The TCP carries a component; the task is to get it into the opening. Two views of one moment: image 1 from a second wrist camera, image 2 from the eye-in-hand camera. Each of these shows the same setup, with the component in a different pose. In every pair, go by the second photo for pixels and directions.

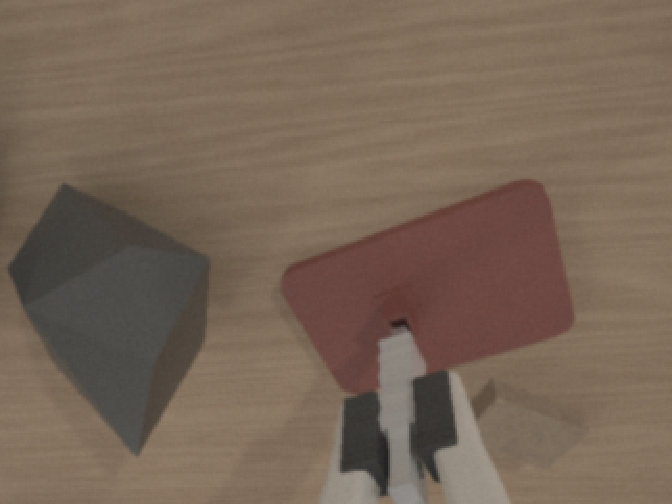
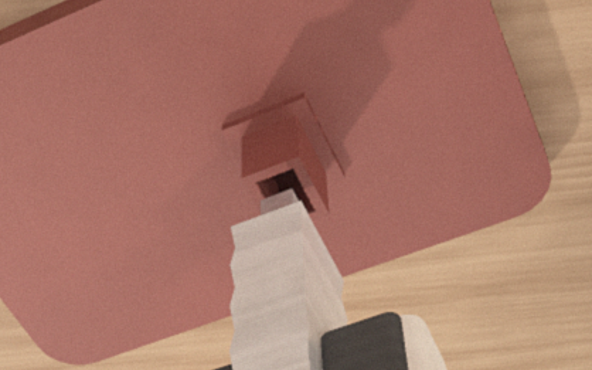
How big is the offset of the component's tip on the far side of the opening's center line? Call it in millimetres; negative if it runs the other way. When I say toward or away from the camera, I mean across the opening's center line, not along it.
0.0

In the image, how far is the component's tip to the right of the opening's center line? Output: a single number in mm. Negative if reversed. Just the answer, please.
0.0

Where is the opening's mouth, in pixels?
[285, 197]

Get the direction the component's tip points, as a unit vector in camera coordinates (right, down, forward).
[0.02, -0.66, 0.75]

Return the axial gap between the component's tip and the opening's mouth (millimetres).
3.3 mm

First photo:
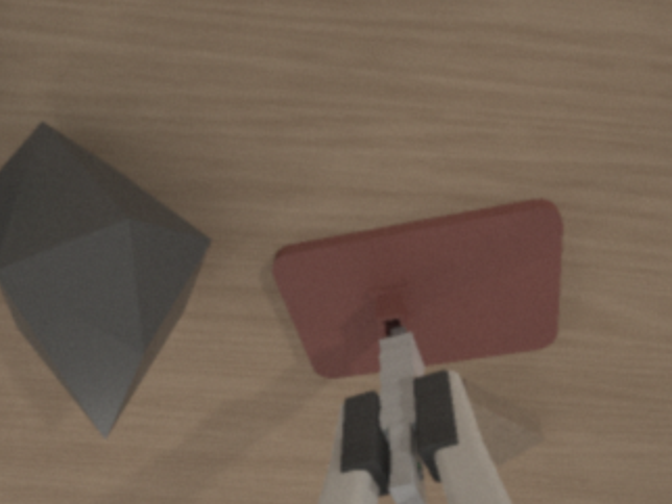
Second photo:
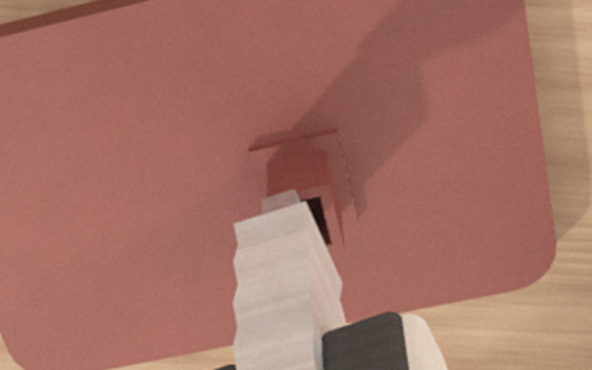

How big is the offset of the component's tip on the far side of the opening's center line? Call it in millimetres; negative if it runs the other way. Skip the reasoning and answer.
-2.4

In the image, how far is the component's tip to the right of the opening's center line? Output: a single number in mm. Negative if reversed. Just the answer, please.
-2.4

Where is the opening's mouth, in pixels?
[306, 224]

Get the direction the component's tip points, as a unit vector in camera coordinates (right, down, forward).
[0.02, -0.66, 0.75]

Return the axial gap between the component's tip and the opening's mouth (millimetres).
0.5 mm

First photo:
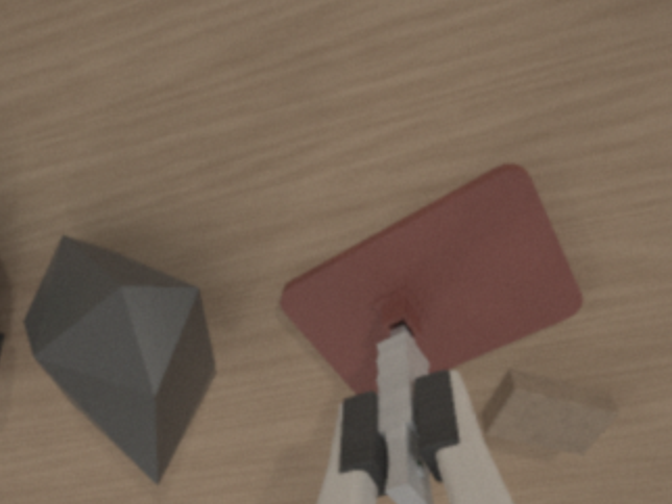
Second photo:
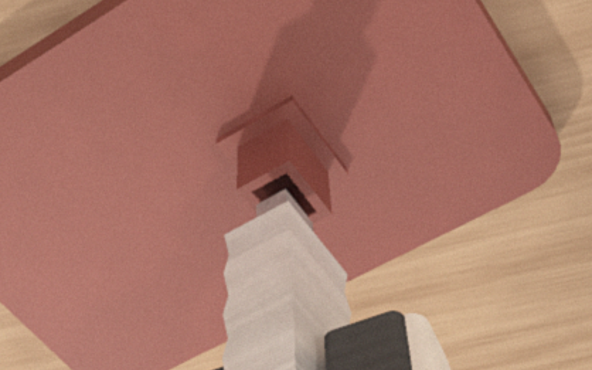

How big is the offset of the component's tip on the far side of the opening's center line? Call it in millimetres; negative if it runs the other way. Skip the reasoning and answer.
0.1

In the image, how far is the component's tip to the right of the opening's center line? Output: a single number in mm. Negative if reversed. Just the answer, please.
0.0

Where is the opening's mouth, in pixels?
[284, 202]

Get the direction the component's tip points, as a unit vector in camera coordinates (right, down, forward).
[0.02, -0.66, 0.75]

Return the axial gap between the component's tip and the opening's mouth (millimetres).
2.2 mm

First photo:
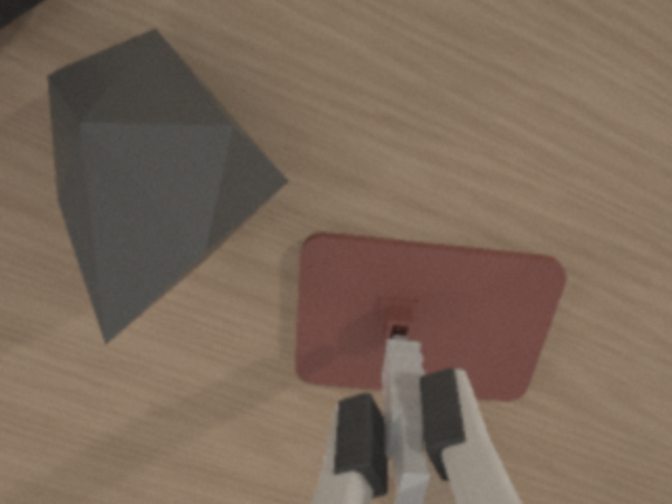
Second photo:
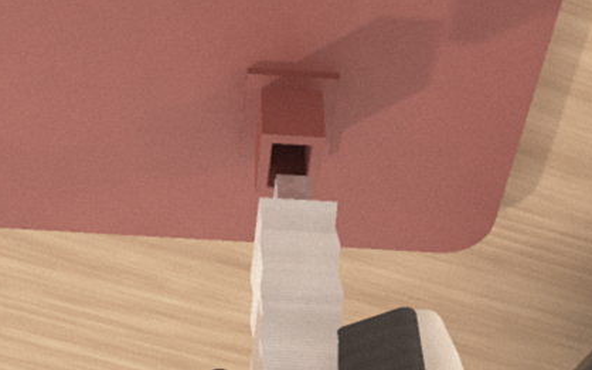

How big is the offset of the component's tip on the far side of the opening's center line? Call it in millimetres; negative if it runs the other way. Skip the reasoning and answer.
0.2

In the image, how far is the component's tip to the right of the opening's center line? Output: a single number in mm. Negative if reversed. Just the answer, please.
0.1

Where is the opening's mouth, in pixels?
[289, 166]

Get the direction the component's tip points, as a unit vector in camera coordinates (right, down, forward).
[0.02, -0.74, 0.68]

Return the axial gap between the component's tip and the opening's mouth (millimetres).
5.0 mm
